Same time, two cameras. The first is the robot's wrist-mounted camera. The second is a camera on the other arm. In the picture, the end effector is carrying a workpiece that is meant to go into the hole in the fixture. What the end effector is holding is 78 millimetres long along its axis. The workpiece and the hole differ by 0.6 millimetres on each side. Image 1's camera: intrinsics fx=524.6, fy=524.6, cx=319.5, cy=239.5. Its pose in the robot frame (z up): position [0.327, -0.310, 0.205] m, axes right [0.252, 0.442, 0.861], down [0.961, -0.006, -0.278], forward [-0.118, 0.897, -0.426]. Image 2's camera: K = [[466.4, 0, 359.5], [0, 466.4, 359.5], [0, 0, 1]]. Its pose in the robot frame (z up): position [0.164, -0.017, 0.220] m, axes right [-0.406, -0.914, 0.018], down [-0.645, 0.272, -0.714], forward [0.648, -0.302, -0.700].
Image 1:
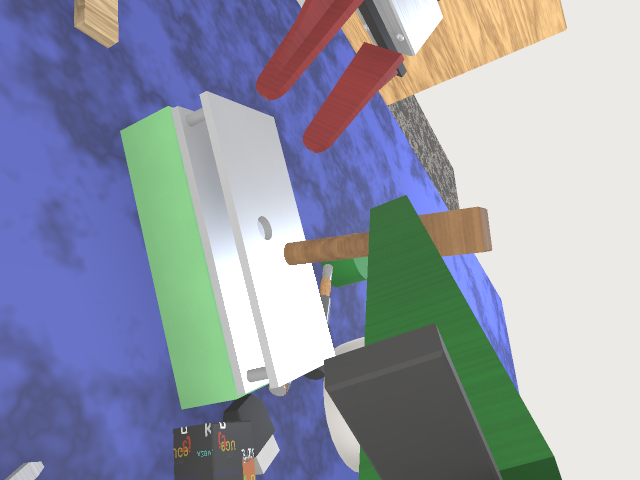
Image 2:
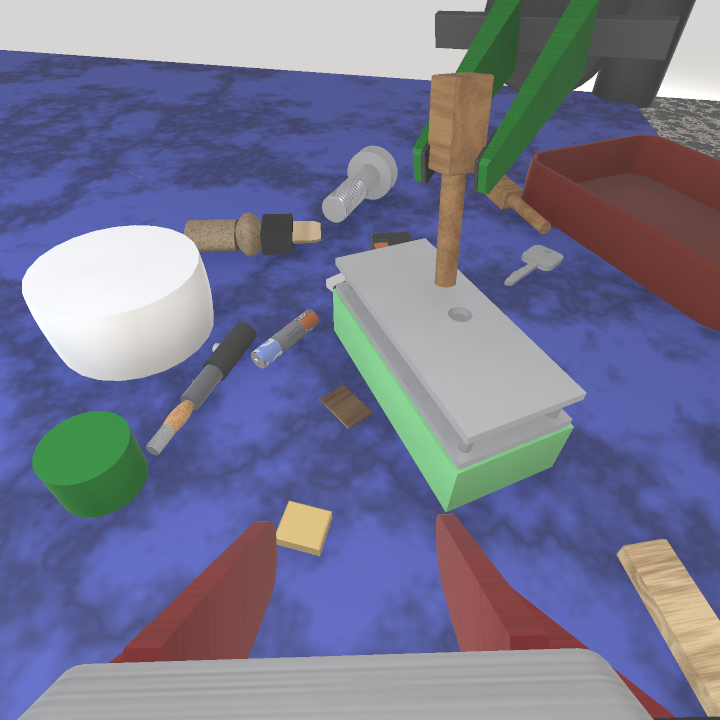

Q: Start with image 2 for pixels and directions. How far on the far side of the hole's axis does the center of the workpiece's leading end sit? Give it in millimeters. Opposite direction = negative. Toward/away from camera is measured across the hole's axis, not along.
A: 10.2
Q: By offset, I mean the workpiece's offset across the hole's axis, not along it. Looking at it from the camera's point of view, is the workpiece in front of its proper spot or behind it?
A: behind
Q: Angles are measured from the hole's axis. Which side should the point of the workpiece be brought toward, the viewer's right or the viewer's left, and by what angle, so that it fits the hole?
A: The viewer's left, 5.0°
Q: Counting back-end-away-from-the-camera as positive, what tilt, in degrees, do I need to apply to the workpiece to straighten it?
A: -7.8 degrees
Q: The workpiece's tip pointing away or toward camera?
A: toward
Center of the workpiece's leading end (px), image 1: (289, 254)
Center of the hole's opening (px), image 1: (264, 228)
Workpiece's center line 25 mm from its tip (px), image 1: (344, 247)
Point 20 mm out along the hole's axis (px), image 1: (305, 213)
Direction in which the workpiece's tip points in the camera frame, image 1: [-0.88, 0.12, 0.45]
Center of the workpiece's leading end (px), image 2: (445, 282)
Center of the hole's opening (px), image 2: (460, 314)
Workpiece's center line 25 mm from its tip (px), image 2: (449, 227)
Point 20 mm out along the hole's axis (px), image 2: (468, 275)
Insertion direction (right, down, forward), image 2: [-0.02, 0.71, 0.70]
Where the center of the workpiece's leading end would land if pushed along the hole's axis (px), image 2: (442, 297)
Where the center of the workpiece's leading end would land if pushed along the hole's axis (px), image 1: (273, 259)
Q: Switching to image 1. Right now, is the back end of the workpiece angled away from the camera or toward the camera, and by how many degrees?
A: Toward the camera, 2.3 degrees
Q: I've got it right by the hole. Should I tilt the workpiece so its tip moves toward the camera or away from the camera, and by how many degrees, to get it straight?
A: Tip toward the camera, 2.3°
